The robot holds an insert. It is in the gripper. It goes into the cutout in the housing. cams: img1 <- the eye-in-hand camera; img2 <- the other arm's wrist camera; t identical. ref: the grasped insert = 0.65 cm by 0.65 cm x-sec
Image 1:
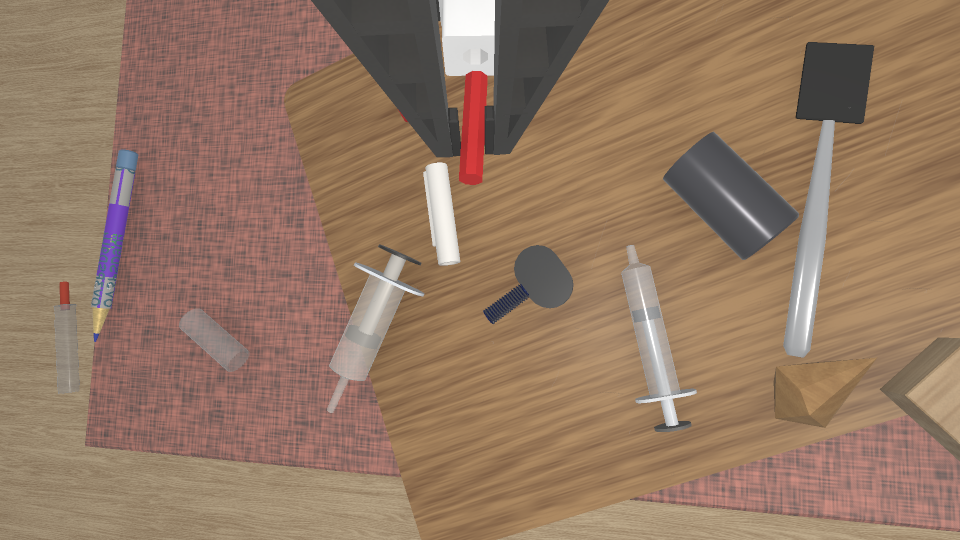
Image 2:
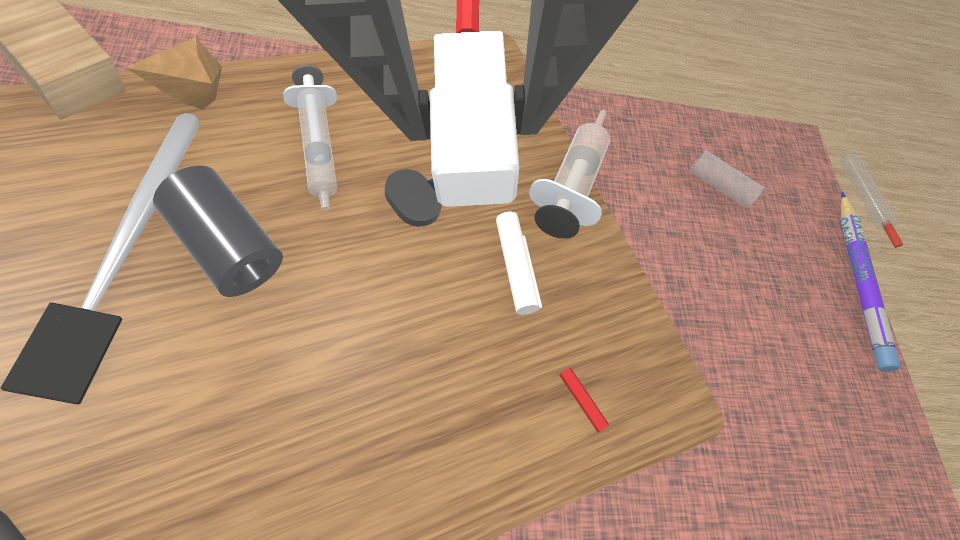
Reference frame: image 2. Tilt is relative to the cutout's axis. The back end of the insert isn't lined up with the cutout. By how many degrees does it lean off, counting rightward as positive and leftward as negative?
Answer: +3°
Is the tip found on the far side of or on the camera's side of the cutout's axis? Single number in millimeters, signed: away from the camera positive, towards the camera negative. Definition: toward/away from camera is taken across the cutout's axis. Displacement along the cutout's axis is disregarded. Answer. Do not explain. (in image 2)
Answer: 0
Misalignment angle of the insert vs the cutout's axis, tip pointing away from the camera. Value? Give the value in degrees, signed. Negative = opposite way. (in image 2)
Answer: 3
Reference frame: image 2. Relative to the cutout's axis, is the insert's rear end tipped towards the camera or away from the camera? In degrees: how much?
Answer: 3° towards
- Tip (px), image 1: (476,78)
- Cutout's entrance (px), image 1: (475,56)
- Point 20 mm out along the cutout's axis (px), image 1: (476,116)
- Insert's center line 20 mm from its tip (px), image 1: (473,137)
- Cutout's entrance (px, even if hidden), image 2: (469,55)
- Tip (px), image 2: (467,36)
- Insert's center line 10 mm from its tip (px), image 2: (467,6)
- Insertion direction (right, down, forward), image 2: [0.05, 0.95, -0.31]
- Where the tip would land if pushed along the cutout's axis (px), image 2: (468,56)
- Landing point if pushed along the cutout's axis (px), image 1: (476,57)
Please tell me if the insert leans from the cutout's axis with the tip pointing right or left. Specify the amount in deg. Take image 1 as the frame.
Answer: 3° right
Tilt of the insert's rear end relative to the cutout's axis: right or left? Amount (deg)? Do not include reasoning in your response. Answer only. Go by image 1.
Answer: 3° left
